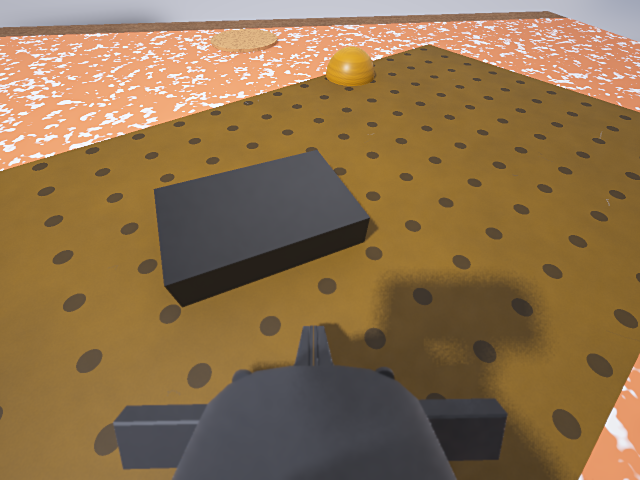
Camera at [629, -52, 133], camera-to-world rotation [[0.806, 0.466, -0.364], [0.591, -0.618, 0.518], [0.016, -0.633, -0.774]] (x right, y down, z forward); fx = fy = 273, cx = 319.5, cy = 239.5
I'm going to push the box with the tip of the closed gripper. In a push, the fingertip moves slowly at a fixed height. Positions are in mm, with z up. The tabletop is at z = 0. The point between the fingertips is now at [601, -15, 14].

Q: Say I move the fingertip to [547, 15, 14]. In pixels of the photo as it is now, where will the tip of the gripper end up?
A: [269, 232]

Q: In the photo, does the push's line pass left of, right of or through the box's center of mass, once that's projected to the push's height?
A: Through it

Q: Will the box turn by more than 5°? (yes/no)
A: no
